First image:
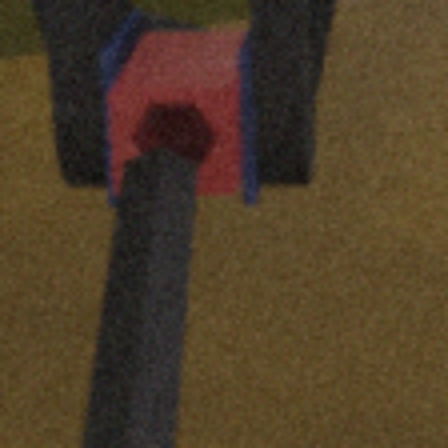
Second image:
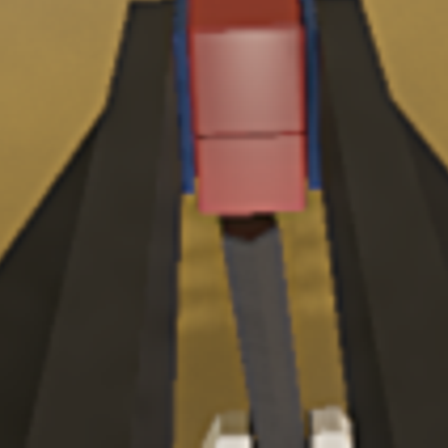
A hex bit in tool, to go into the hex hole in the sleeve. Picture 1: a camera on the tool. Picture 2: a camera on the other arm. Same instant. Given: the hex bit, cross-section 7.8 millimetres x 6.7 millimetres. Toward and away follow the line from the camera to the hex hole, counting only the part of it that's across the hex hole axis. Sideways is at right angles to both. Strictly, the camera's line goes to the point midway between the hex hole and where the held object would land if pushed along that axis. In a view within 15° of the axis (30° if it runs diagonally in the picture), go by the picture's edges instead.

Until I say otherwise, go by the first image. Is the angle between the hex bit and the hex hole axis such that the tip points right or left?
left
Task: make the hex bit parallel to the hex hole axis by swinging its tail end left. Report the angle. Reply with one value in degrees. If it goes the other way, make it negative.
8
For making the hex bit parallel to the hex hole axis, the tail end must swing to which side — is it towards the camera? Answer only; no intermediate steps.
yes
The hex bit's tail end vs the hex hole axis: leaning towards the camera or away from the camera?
away
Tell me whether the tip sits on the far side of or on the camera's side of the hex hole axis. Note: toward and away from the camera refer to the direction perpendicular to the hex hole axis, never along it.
far side
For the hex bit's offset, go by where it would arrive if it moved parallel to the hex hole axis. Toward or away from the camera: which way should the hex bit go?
Toward the camera
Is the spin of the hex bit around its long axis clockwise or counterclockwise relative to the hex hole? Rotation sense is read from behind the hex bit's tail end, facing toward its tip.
counterclockwise
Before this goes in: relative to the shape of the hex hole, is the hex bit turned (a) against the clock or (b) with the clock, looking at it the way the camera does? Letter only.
a
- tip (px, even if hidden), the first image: [160, 180]
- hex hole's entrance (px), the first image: [173, 143]
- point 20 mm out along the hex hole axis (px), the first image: [145, 209]
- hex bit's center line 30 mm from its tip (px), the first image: [138, 367]
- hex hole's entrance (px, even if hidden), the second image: [251, 184]
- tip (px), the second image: [248, 220]
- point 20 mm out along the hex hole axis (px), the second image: [256, 311]
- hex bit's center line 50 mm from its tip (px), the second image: [278, 430]
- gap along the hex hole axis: 6.5 mm
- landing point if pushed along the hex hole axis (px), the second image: [246, 176]
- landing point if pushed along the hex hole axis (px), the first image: [169, 159]
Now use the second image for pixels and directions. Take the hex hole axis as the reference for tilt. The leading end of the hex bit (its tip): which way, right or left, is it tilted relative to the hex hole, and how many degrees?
Left, 3°
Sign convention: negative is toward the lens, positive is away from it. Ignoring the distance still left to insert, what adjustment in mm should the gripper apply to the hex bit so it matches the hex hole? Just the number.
-1.6
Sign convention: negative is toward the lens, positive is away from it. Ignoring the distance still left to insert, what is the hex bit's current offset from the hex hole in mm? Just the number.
1.6
